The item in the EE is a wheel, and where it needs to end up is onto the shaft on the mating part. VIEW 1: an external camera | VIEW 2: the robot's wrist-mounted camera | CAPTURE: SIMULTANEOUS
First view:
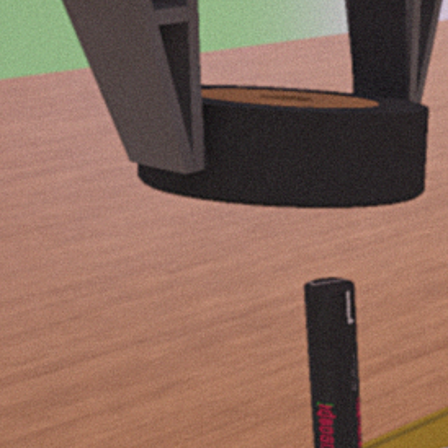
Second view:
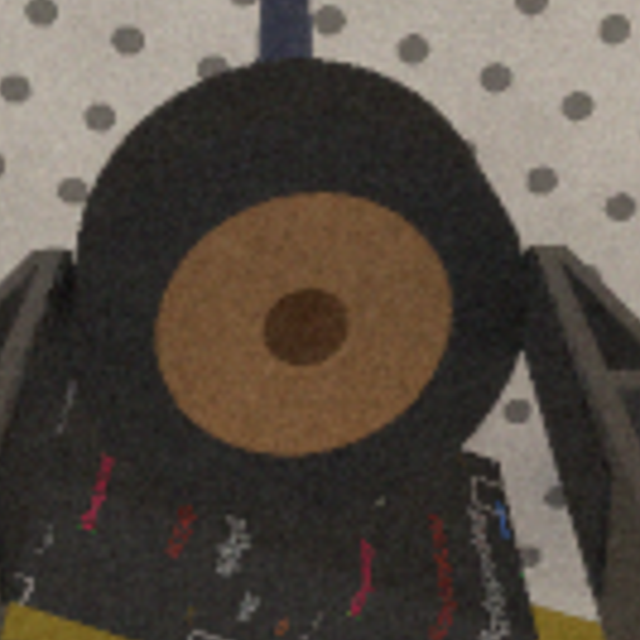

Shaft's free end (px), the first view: (329, 285)
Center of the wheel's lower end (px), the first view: (284, 185)
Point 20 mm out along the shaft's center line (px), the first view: (323, 174)
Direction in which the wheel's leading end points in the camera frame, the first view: [-0.08, 0.96, 0.28]
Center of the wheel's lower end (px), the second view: (286, 248)
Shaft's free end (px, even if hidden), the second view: (280, 243)
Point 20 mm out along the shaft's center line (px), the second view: (278, 342)
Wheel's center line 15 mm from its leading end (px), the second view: (306, 327)
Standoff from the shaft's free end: 1.63 cm
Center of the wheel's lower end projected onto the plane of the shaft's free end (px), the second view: (287, 176)
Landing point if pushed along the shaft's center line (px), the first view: (290, 273)
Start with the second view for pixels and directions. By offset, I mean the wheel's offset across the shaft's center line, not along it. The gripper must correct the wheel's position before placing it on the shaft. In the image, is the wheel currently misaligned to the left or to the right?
To the right
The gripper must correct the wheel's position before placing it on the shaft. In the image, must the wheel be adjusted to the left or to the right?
To the left
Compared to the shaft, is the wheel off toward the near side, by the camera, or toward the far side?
Toward the near side, 10.1 mm.
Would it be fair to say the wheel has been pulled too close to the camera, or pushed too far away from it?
pulled
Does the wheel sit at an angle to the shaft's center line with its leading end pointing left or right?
Left
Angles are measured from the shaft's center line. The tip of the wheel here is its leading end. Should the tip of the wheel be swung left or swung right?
It should be swung right.
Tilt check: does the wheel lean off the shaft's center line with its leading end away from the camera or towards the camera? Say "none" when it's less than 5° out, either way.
none
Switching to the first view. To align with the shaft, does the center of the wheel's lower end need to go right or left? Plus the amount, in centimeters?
Right, 0.66 cm
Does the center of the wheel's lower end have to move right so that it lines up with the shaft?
Yes
